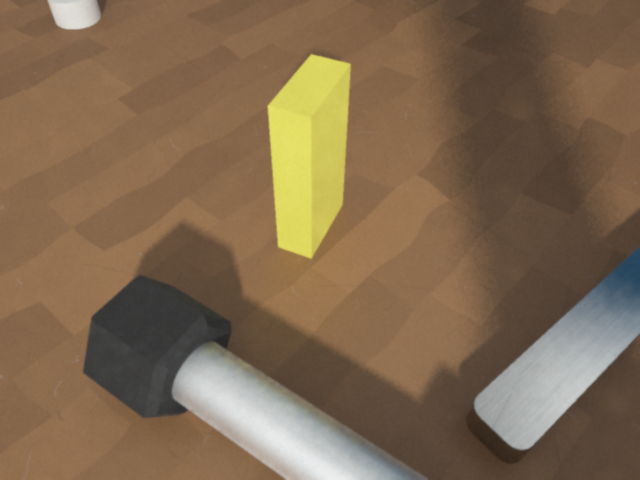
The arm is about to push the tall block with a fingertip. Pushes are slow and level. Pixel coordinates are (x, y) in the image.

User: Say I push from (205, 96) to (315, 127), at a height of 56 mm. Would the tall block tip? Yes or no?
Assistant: Yes
